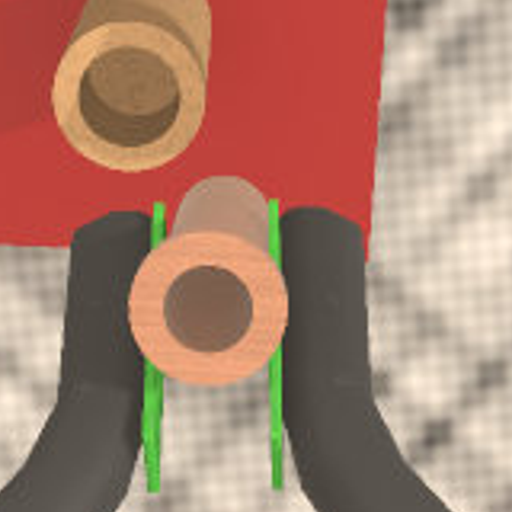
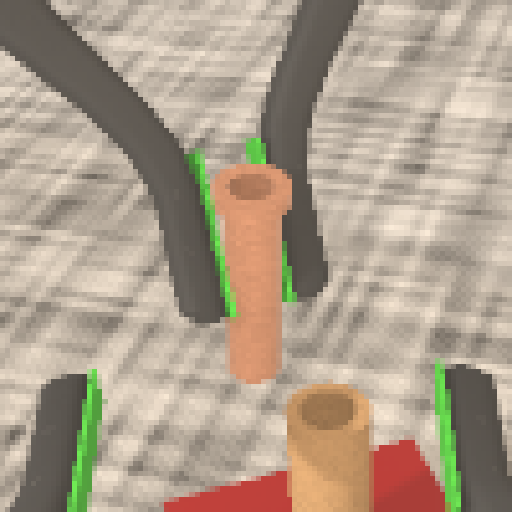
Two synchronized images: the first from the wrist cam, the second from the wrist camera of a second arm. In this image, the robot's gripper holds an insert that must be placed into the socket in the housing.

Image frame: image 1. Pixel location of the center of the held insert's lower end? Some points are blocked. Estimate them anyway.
(224, 222)
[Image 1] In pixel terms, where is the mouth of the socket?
(129, 97)
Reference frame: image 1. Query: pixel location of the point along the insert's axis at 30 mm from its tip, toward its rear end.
(209, 302)
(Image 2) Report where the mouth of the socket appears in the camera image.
(327, 410)
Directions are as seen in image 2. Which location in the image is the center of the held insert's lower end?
(254, 365)
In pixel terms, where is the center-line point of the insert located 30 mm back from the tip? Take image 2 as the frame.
(252, 199)
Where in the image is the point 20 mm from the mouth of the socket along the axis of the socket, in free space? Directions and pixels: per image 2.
(323, 299)
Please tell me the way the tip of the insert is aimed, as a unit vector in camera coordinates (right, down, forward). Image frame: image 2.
[-0.02, 0.69, 0.72]
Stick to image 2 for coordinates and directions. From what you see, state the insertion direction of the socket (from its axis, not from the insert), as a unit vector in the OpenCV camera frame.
[0.04, 0.75, 0.66]
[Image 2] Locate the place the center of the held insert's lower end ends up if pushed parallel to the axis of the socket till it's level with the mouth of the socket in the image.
(256, 385)
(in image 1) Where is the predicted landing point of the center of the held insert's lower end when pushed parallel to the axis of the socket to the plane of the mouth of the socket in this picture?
(224, 209)
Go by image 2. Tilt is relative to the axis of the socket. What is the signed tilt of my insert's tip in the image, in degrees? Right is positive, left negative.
-3.1°
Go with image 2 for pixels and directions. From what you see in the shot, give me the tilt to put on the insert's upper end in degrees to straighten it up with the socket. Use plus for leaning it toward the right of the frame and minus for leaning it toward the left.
-3.1°
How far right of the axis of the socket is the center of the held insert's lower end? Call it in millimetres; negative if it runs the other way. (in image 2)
-10.4
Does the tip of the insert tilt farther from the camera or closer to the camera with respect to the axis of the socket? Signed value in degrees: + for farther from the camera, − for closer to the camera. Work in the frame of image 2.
+4.9
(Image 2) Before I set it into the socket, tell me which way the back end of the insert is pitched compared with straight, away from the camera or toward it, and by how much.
Toward the camera by 4.9°
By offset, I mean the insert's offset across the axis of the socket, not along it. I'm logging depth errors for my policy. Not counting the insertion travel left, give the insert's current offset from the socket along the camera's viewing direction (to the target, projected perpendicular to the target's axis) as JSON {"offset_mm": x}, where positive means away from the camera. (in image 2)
{"offset_mm": 6.7}
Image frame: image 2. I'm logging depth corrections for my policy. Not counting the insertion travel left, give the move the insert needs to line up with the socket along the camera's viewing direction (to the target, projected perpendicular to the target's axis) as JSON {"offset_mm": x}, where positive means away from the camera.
{"offset_mm": -6.7}
